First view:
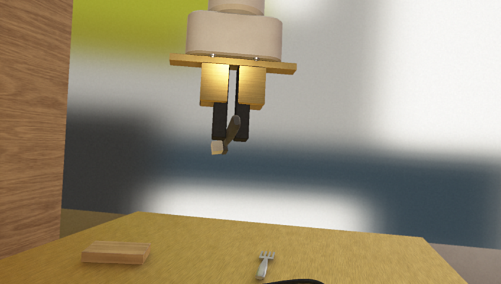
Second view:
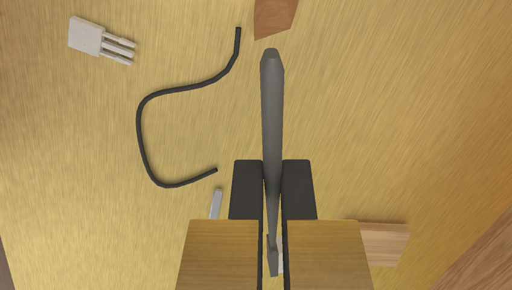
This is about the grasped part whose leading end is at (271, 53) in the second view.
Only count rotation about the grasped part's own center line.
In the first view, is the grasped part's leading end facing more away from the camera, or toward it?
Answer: toward
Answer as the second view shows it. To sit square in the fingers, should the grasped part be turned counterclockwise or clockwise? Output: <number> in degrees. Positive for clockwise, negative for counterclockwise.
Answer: +10
